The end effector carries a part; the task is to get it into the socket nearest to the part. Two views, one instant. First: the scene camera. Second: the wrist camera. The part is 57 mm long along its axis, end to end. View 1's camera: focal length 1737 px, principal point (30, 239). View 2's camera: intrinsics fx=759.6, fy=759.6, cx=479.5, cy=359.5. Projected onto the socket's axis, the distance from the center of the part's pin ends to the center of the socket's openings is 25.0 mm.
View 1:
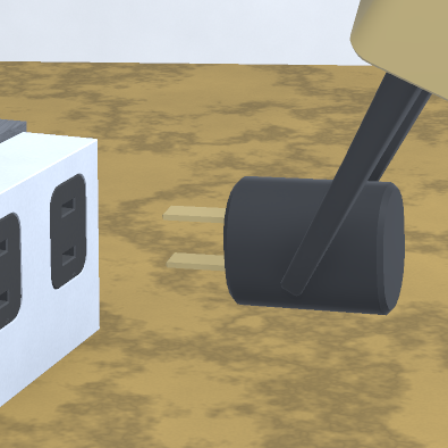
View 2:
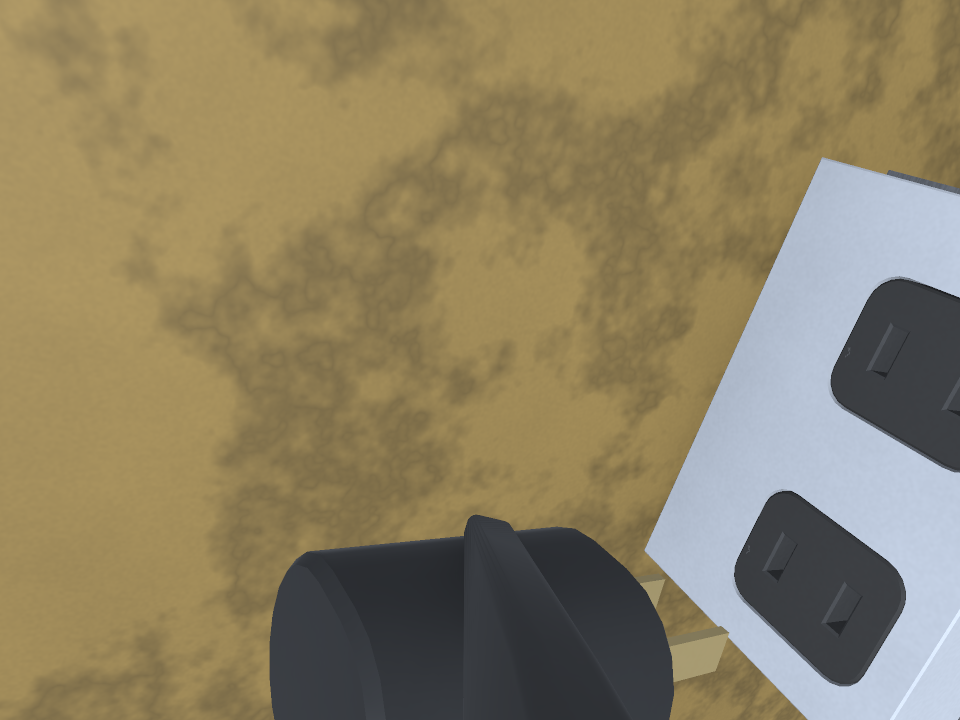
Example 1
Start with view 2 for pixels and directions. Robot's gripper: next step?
Swing the part's tail end 4° up in the image, pivoting on its tip. Turn it 5° clockwise, as seen from its tail end. Shift the part 0.37 cm up in the image and 0.33 cm toward the camera. Then push it straight in.
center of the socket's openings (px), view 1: (68, 231)
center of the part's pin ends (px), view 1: (167, 236)
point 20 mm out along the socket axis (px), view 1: (141, 240)
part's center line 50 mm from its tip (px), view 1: (366, 247)
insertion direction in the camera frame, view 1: [-0.90, -0.11, 0.43]
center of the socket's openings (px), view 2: (809, 582)
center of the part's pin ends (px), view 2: (687, 619)
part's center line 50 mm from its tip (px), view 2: (370, 685)
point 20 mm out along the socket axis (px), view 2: (724, 589)
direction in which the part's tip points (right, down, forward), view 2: [0.84, 0.04, 0.54]
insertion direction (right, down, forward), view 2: [0.85, 0.10, 0.52]
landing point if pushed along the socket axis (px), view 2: (796, 608)
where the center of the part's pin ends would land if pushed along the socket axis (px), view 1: (76, 225)
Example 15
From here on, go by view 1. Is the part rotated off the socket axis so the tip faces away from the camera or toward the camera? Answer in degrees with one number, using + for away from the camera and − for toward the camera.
-2
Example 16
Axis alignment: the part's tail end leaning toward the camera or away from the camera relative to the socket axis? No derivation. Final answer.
away
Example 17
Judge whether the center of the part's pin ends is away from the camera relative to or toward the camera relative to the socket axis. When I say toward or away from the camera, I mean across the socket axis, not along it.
away
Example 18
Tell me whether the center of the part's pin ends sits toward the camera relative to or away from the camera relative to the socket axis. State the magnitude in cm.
away, 0.46 cm
